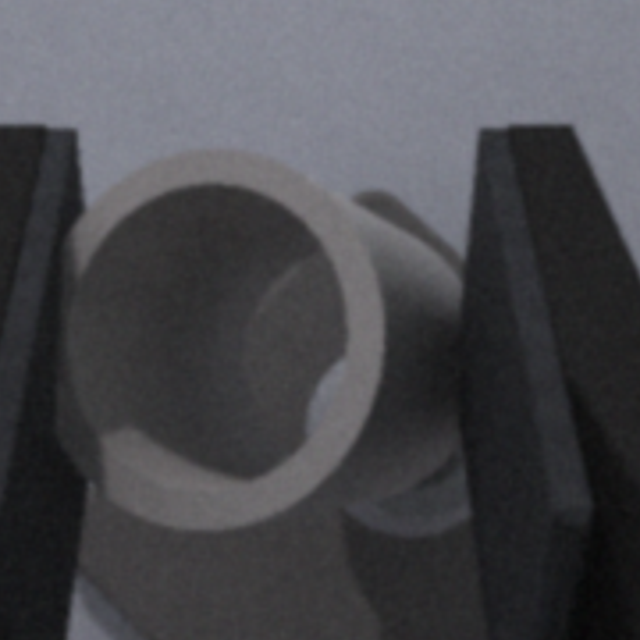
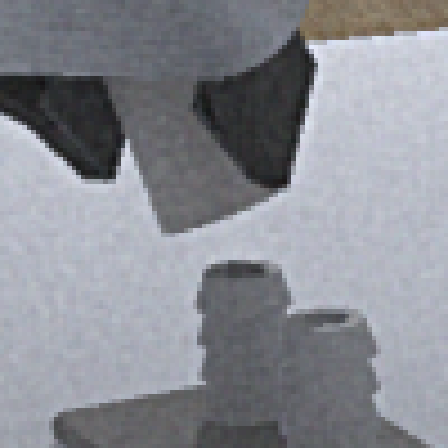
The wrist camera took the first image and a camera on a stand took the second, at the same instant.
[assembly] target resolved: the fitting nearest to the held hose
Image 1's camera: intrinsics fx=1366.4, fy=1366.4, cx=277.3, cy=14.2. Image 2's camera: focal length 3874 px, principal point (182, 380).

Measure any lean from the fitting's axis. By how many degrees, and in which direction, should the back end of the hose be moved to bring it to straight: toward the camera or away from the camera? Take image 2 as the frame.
9°, toward the camera
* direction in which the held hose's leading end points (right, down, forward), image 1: [0.31, 0.27, 0.91]
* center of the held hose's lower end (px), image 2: (221, 213)
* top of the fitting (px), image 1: (416, 435)
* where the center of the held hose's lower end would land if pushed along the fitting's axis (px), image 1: (343, 361)
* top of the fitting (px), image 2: (241, 270)
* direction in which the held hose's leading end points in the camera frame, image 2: [0.35, 0.93, 0.14]
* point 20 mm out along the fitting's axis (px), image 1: (450, 440)
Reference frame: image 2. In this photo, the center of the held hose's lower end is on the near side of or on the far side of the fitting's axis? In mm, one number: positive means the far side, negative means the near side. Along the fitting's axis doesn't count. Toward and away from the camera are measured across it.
7.5
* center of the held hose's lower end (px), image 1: (349, 357)
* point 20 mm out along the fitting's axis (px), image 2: (233, 147)
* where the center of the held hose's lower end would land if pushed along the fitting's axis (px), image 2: (224, 258)
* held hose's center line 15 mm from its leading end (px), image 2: (188, 125)
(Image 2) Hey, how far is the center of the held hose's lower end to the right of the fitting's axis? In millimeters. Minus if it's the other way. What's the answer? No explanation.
-2.7
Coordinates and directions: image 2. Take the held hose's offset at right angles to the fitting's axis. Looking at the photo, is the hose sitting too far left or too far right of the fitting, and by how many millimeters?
Too far left, 2.7 mm
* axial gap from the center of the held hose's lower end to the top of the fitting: 7.5 mm
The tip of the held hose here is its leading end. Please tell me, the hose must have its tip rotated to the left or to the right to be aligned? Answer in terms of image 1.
To the left.
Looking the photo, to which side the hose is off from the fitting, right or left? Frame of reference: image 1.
Left
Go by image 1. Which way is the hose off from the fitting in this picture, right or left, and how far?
Left, 5.6 mm
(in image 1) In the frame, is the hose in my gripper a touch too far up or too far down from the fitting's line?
up
